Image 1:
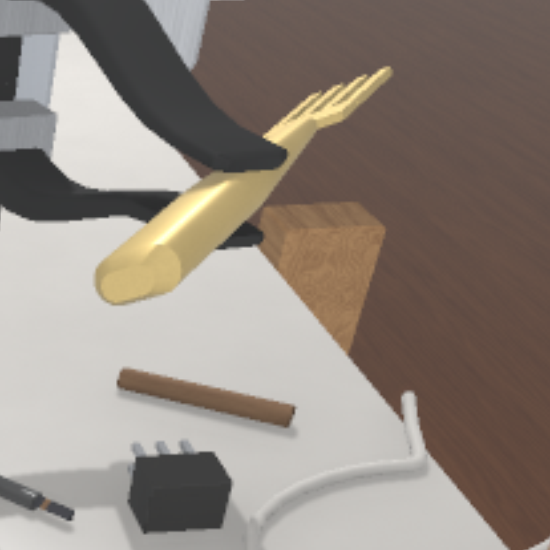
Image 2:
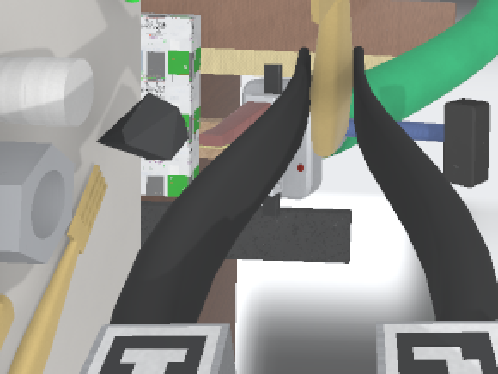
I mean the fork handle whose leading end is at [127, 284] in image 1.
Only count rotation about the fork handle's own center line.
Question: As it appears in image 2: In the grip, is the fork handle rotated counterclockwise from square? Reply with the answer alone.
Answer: No
